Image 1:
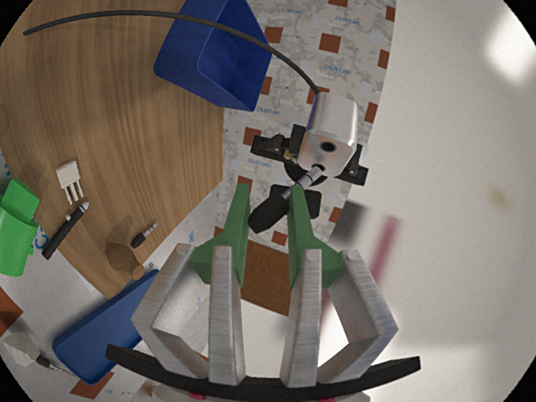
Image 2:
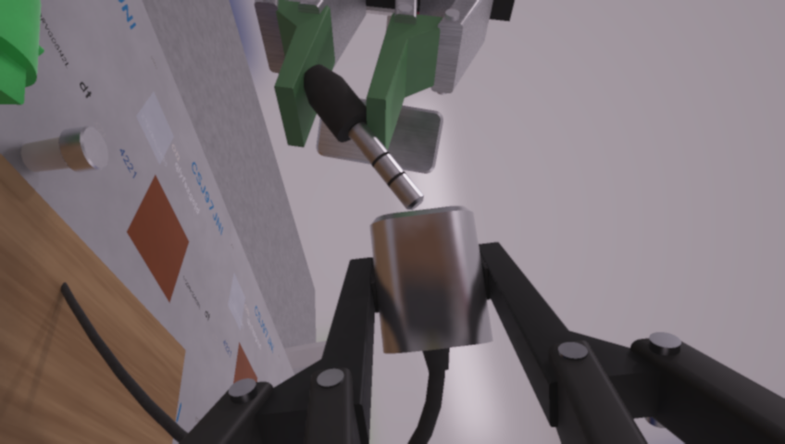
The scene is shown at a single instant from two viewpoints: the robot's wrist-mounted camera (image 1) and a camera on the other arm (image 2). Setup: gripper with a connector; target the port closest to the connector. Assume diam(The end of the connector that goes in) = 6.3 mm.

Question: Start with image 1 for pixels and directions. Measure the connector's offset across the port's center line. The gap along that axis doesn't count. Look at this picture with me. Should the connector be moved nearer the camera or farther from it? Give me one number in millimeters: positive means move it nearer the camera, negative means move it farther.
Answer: -3 mm
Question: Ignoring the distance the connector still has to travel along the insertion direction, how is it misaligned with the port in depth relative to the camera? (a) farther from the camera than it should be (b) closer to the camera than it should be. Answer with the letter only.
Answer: b
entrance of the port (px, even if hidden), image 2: (418, 214)
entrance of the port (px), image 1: (318, 167)
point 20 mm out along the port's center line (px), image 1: (311, 196)
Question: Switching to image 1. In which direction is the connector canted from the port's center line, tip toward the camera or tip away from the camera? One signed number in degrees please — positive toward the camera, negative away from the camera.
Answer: -5
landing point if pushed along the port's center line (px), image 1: (319, 165)
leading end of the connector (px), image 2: (417, 205)
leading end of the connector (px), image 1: (318, 169)
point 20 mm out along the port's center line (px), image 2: (409, 146)
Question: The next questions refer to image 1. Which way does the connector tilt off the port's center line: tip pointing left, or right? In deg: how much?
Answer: 30 degrees right
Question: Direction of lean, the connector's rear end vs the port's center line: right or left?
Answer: left
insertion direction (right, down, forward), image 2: [0.11, 0.98, -0.19]
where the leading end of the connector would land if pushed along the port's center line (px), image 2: (418, 217)
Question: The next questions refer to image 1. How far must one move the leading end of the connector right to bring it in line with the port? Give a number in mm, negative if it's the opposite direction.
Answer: -1
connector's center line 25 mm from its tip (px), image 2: (364, 139)
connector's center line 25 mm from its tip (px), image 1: (288, 195)
